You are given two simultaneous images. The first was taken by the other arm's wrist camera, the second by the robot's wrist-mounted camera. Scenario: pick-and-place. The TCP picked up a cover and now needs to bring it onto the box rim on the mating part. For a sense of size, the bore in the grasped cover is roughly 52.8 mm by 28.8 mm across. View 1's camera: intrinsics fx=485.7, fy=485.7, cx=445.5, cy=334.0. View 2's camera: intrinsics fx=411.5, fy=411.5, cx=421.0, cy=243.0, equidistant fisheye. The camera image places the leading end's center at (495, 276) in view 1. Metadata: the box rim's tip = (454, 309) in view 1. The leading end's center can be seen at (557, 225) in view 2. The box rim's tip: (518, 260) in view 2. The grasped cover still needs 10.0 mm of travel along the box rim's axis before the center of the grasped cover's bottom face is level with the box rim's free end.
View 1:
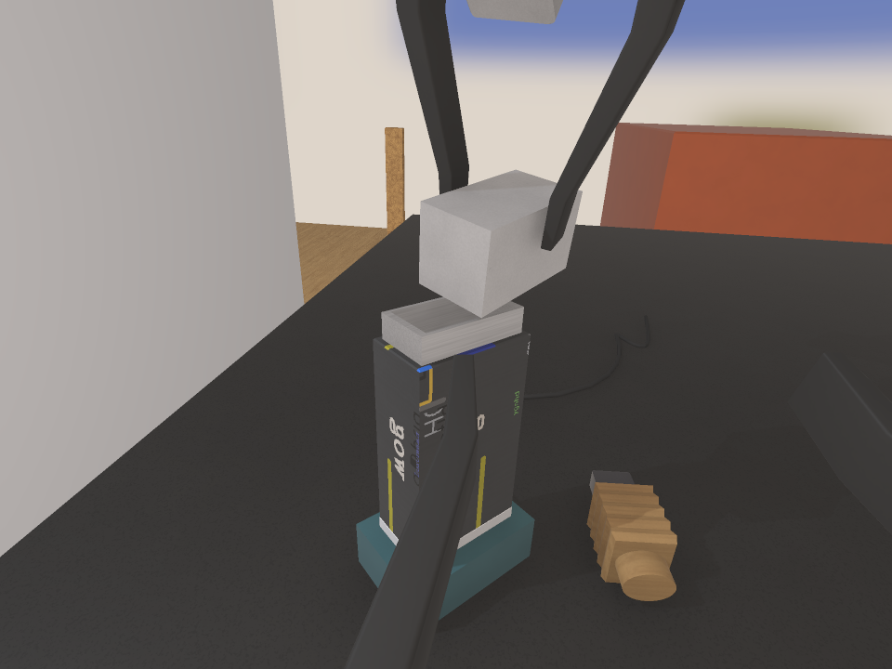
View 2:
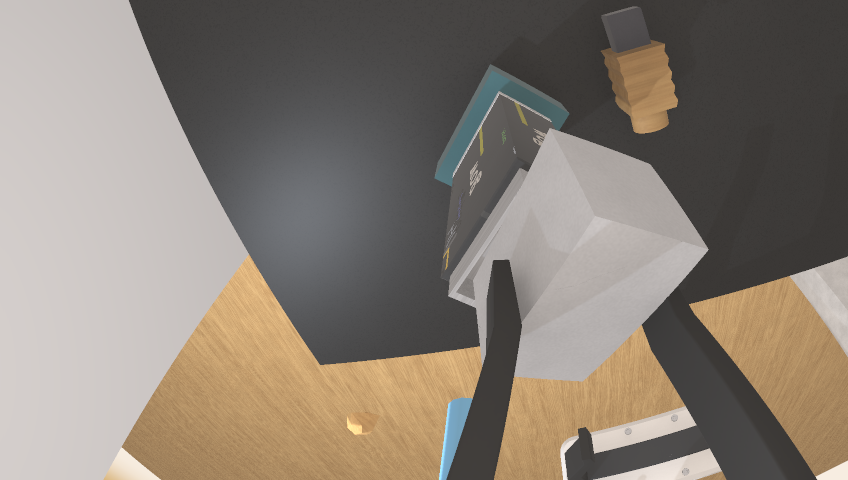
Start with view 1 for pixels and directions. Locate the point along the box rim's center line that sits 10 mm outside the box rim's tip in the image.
(455, 286)
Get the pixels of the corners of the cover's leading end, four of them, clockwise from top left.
(418, 283), (505, 242), (565, 268), (481, 318)
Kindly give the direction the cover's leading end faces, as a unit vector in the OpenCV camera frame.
[-0.05, 0.80, 0.60]
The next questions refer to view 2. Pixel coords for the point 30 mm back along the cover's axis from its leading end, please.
(584, 304)
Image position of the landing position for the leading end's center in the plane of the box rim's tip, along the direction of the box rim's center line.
(552, 209)
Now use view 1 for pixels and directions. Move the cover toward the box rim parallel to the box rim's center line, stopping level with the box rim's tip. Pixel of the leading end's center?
(493, 298)
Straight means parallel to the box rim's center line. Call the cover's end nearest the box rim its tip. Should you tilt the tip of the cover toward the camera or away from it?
toward
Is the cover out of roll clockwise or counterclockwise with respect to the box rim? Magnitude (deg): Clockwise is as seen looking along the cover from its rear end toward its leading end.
counterclockwise, 9°
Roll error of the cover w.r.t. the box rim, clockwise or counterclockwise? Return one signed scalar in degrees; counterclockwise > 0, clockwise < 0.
9
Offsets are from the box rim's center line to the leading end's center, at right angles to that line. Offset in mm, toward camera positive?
-15.4 mm
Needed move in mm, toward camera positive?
15.4 mm
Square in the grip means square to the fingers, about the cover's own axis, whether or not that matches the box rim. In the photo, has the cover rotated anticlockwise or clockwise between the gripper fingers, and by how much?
It has rotated 15° clockwise between the fingers.
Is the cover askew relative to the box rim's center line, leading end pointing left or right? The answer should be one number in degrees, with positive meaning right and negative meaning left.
-2
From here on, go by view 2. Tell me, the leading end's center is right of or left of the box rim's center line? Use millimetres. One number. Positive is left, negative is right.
-14.8
